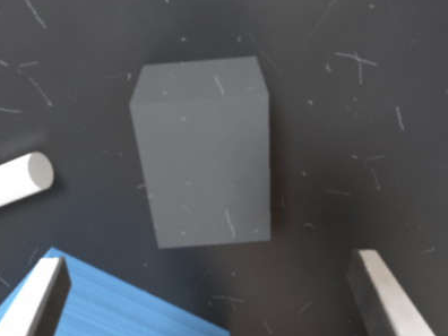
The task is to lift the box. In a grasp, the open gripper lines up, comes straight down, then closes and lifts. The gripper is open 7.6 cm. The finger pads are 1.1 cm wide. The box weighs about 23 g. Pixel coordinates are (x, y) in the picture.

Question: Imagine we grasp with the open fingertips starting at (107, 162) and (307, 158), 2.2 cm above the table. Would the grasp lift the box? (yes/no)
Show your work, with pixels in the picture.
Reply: Way in: clear.
The fingers overlap it by 1.0 cm from their tips.
Width at the pads: 4.4 cm
Once gripped, the pads press on it head-on.
Weight: about 23 g
Center of mass: (207, 152), 0.1 cm horizontally from the middle of where it's gripped
The pads can hold that.
Answer: yes
